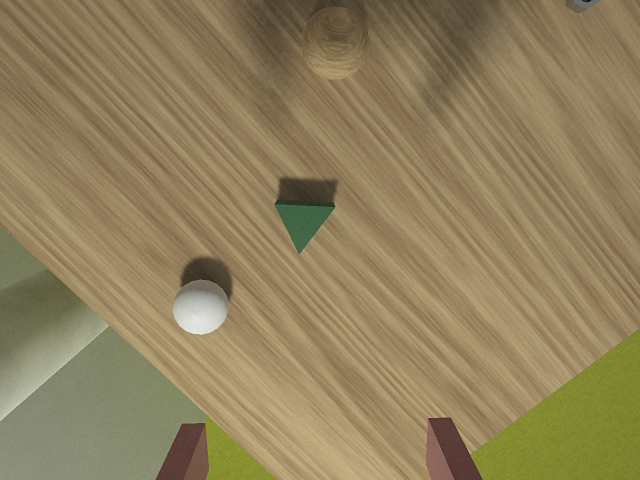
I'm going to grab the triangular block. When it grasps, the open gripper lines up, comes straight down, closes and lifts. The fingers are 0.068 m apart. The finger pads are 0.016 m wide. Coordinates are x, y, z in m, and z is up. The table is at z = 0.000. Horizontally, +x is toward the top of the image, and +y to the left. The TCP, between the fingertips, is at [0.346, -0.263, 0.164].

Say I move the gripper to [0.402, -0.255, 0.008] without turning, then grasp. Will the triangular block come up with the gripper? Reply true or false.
true

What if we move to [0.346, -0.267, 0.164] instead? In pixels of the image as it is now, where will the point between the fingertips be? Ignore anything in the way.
[330, 440]

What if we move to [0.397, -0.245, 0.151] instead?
[262, 272]

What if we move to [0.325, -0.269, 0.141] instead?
[334, 449]

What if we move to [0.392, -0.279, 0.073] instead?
[348, 236]

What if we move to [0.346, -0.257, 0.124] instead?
[303, 375]

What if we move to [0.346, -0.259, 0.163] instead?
[305, 438]
